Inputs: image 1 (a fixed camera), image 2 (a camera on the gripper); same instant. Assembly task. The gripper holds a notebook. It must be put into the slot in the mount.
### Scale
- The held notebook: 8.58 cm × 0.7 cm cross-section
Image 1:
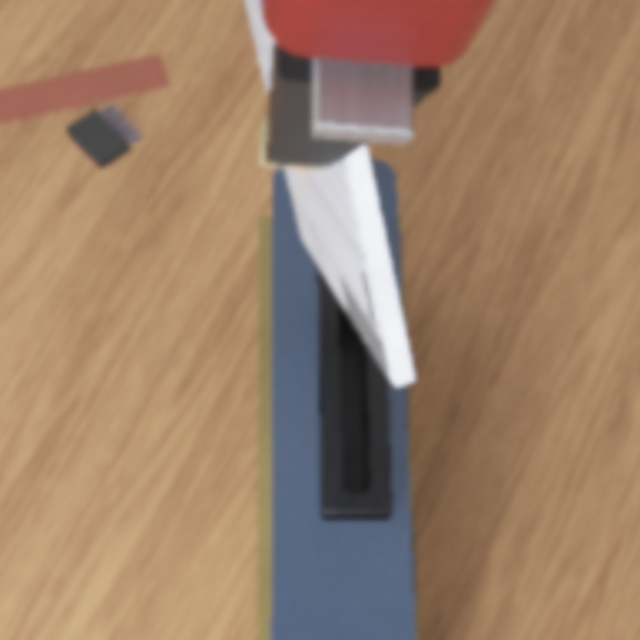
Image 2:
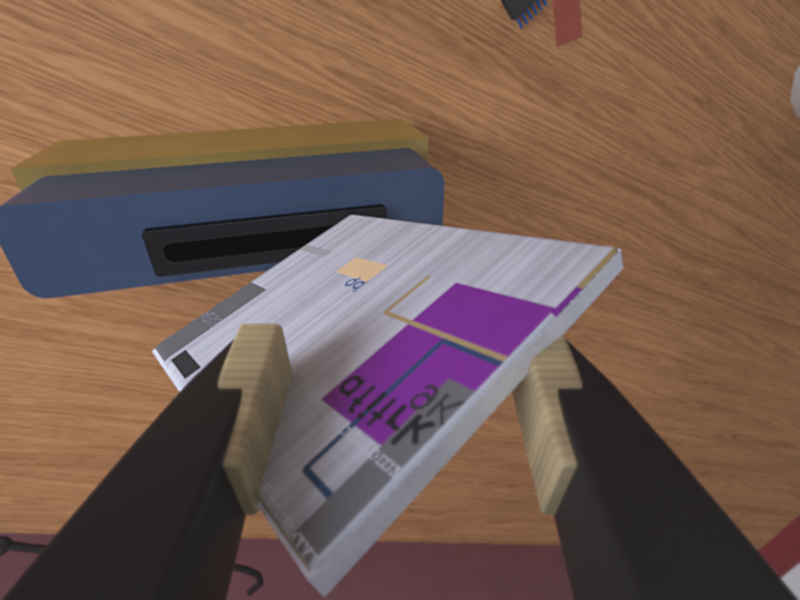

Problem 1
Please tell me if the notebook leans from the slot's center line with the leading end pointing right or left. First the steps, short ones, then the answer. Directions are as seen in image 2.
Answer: Leading end at [267, 280]
50 mm back along its center line: [340, 313]
If it were straight, that would be at [269, 369]
The difference has a component of 72.0 px right
At about 3.79 px/mm, that's 72.0 / 3.79 = 19.0 mm
Its tail end leans asin(19.0 / 50) = 22° that way, so its leading end points left
So: left

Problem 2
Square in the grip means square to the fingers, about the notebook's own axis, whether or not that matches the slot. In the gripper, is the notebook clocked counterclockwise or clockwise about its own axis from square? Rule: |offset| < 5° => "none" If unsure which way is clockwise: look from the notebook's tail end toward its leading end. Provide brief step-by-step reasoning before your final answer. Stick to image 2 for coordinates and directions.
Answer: Across its leading end, its midline runs from [161, 353] to [354, 221]
Square in the fingers, that would run from [136, 299] to [364, 266]
So it's rolled about 27° counterclockwise
So: counterclockwise

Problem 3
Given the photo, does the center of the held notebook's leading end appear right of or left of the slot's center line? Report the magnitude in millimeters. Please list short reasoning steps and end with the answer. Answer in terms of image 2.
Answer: Leading end at [267, 280], slot at [273, 241]
Gap along the axis ≈ 37.1 mm
Pushed straight in, it lands at [267, 239]
Its miss has a component of 6.7 px left
Scale that way ≈ 2.44 px/mm
Offset = 6.7 / 2.44 = 2.7 mm
So: left, 2.7 mm

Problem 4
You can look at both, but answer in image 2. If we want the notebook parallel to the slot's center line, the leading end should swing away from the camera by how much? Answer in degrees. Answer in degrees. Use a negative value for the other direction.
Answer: -17

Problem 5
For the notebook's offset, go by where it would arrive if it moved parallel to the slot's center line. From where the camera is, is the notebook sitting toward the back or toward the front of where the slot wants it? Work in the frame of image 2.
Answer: front

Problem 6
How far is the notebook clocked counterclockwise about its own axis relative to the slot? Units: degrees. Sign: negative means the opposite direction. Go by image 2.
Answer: 19

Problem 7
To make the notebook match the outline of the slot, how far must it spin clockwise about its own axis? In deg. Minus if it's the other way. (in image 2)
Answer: 19
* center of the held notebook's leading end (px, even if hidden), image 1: [354, 303]
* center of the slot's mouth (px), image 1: [353, 361]
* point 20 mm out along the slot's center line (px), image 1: [356, 327]
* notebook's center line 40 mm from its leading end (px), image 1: [327, 180]
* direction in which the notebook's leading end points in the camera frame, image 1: [0.18, 0.81, 0.56]
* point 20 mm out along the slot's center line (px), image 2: [274, 261]
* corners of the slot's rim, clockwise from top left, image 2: [163, 244], [371, 221], [372, 238], [169, 262]
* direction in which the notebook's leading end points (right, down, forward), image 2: [-0.62, -0.21, 0.76]
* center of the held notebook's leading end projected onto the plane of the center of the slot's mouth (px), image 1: [349, 369]

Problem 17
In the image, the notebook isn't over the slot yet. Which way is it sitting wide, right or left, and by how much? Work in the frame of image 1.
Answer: Left, 0.9 mm

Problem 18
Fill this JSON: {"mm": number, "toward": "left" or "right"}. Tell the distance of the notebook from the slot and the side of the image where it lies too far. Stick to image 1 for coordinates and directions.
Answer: {"mm": 0.9, "toward": "left"}

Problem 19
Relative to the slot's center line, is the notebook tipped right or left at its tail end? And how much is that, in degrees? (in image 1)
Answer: left, 14°

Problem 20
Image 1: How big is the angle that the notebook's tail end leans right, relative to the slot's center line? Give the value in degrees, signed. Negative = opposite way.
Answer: -14
